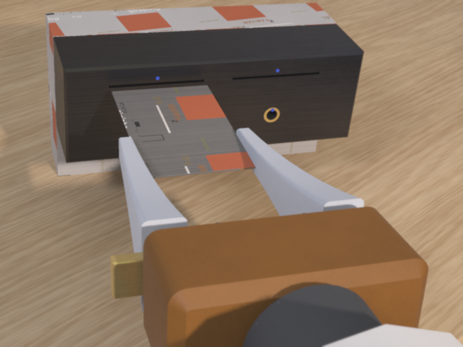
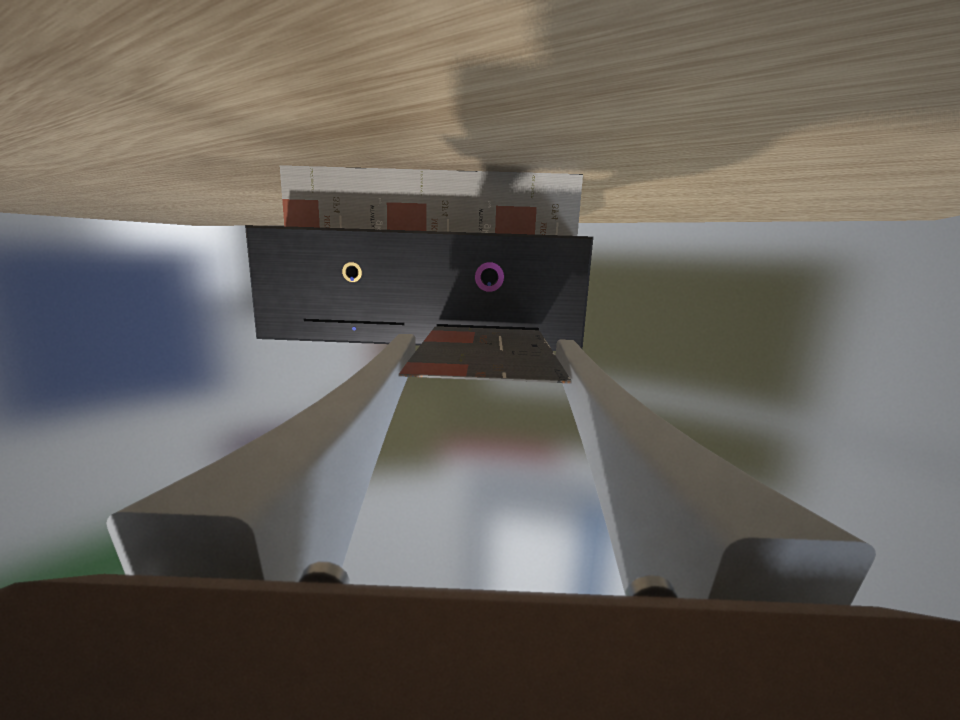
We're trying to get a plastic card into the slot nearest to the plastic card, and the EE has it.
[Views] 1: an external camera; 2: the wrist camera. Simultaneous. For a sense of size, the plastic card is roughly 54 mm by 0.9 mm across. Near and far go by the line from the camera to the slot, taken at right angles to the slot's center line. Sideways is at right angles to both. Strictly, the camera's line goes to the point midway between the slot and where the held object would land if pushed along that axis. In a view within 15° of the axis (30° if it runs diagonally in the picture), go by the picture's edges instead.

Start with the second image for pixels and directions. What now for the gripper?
It's lined up and straight, so guide it straight in.
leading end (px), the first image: [160, 88]
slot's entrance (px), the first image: [157, 83]
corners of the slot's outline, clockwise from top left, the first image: [110, 85], [202, 79], [202, 81], [110, 88]
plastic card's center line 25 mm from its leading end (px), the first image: [170, 110]
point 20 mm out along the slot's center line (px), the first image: [165, 100]
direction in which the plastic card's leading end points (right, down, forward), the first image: [-0.30, -0.55, 0.78]
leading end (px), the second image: [486, 329]
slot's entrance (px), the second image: [487, 327]
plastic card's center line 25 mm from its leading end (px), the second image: [486, 339]
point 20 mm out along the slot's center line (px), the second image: [487, 334]
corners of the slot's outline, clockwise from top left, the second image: [437, 323], [537, 327], [537, 330], [437, 326]
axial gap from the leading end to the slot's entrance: 6.1 mm
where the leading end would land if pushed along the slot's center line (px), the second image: [487, 327]
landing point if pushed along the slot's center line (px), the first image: [157, 83]
